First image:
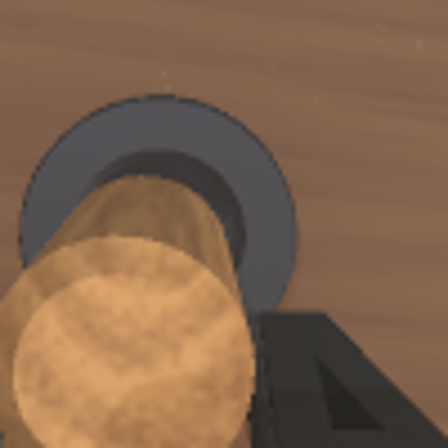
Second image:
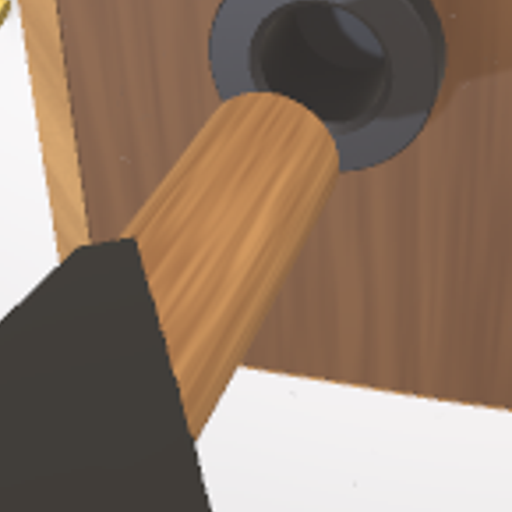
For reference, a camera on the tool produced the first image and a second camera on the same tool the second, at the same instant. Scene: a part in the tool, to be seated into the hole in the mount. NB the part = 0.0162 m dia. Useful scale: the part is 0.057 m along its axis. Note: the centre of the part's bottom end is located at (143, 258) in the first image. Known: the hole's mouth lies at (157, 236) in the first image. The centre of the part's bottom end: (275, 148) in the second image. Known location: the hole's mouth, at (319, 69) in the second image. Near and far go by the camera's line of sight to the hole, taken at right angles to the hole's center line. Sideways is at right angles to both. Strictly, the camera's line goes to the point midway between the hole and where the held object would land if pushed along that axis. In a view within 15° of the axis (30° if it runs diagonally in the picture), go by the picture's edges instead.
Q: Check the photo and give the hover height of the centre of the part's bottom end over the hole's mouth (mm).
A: 18.9 mm

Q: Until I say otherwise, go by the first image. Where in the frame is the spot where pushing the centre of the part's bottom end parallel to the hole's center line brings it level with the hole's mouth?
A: (148, 234)

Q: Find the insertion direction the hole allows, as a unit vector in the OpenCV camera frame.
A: [0.04, 0.01, 1.00]

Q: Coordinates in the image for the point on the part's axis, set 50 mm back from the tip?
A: (122, 354)

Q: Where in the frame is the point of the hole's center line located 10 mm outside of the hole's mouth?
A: (156, 248)

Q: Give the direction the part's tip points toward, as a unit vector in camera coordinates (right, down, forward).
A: [0.04, 0.03, 1.00]

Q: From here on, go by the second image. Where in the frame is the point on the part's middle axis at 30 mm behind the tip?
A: (176, 301)

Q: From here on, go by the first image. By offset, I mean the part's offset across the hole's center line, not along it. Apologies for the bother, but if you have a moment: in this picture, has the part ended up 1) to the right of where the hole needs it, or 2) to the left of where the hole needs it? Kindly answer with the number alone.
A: 2

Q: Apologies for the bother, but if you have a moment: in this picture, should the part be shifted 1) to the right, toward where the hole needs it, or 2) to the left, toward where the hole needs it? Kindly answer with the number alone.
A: 1

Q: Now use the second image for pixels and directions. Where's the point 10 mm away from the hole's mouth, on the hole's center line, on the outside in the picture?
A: (298, 104)

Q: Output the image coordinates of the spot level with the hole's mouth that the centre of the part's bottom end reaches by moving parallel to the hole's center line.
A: (318, 76)
